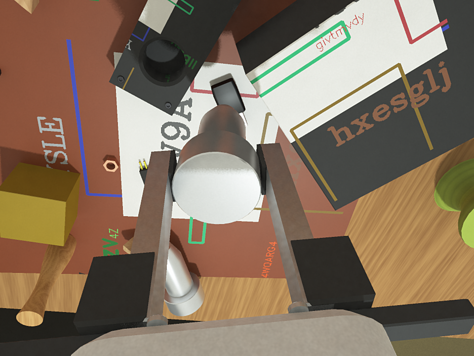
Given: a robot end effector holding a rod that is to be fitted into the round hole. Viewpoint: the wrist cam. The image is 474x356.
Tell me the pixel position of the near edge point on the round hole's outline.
x=163, y=40
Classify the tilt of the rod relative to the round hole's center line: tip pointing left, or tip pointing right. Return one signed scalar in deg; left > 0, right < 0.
-5.3
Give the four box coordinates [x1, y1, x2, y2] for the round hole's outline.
[142, 40, 185, 83]
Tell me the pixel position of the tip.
x=223, y=116
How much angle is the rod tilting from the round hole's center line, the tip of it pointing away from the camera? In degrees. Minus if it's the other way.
-1.2
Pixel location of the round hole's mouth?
x=163, y=62
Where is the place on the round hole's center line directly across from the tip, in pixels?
x=159, y=77
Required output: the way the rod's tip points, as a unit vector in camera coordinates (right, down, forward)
[0.01, -0.57, 0.82]
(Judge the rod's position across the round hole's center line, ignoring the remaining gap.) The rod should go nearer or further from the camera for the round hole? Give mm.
Nearer, 19.7 mm.
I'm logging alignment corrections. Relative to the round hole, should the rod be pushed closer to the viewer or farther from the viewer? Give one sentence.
It should be pushed closer to the viewer.
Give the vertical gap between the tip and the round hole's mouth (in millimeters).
27.9
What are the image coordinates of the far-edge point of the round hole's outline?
x=163, y=83
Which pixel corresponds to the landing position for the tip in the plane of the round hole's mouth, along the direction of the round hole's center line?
x=221, y=98
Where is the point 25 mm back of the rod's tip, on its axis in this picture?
x=221, y=137
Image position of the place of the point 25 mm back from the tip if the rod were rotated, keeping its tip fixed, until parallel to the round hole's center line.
x=226, y=136
